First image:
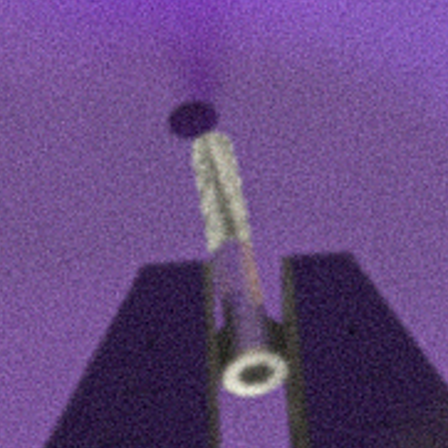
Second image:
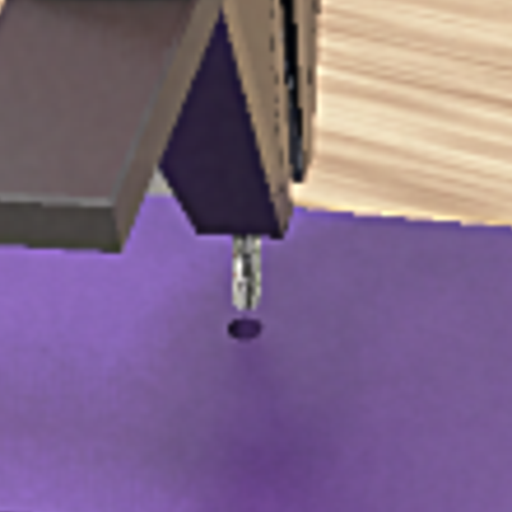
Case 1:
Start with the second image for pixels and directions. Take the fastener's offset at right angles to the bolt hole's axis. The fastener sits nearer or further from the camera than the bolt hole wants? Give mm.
Further, 1.0 mm.
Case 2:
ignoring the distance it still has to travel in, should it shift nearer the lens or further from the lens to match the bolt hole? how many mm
nearer the lens, 1.0 mm
